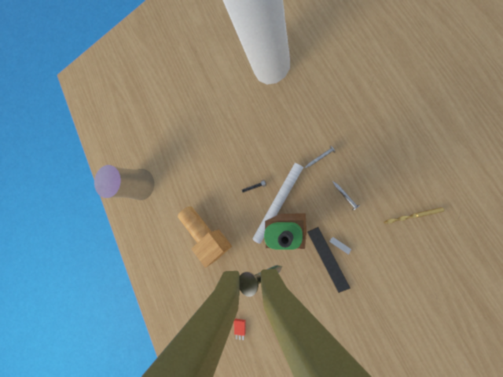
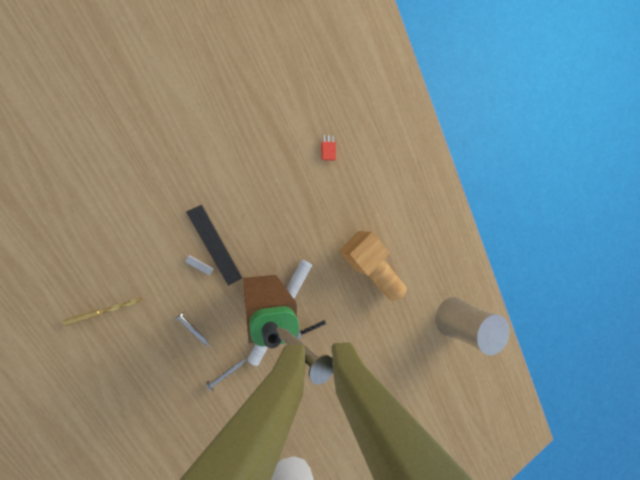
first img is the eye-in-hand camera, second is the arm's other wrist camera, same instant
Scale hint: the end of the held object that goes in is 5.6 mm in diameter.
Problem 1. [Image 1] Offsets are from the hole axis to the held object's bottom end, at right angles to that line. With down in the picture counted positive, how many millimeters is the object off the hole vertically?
14.9 mm
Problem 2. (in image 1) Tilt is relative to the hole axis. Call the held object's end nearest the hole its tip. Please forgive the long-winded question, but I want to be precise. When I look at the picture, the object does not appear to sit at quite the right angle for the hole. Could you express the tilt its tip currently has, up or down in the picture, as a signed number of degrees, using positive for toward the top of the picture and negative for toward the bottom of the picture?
-3°
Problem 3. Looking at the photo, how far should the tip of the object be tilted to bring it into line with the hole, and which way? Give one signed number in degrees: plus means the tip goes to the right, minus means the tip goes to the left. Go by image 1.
-16°
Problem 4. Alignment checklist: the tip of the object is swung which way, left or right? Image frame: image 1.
right
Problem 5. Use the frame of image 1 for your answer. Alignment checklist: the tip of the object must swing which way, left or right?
left
